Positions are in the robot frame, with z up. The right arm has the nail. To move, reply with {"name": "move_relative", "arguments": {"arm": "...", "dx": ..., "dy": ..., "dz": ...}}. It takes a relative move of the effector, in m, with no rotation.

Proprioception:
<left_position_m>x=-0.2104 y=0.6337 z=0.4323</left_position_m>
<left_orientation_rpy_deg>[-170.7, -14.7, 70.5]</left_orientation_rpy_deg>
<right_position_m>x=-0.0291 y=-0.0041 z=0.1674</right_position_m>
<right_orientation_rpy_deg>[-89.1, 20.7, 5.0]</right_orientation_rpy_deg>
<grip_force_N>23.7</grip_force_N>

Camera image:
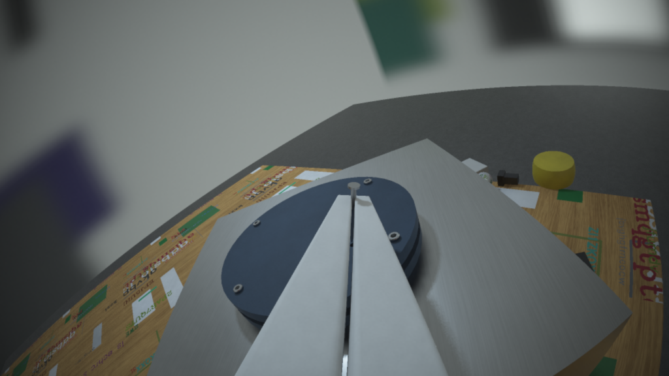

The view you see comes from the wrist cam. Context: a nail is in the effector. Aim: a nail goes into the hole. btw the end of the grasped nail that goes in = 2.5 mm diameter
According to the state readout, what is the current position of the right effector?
x=-0.0291 y=-0.0041 z=0.1674
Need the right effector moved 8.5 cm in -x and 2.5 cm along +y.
{"name": "move_relative", "arguments": {"arm": "right", "dx": -0.0850, "dy": 0.0250, "dz": 0.0000}}
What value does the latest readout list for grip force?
23.7 N
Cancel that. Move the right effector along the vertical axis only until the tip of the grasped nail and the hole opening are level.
{"name": "move_relative", "arguments": {"arm": "right", "dx": 0.0000, "dy": 0.0000, "dz": -0.0018}}
